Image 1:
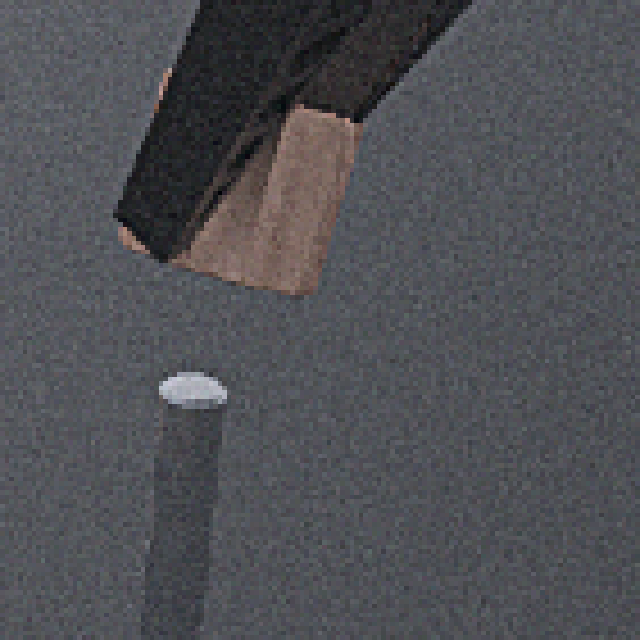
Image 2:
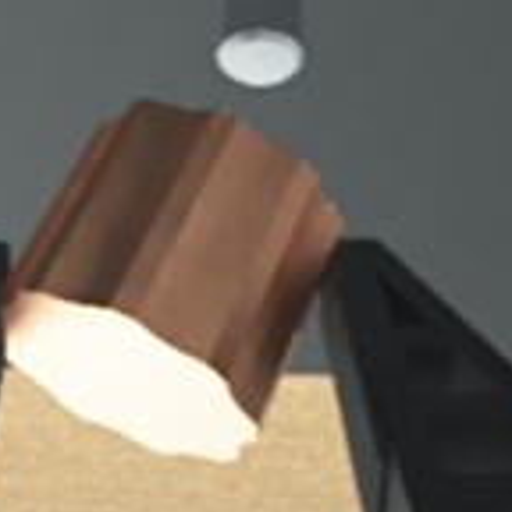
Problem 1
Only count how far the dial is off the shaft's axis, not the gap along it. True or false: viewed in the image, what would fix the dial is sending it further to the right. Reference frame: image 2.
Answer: True
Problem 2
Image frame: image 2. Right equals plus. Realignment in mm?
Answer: 3.9 mm
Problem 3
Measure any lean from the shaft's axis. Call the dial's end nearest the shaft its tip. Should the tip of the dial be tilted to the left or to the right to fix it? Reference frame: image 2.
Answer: The tip should be tilted to the left.
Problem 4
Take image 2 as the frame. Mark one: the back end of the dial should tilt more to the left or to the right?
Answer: right
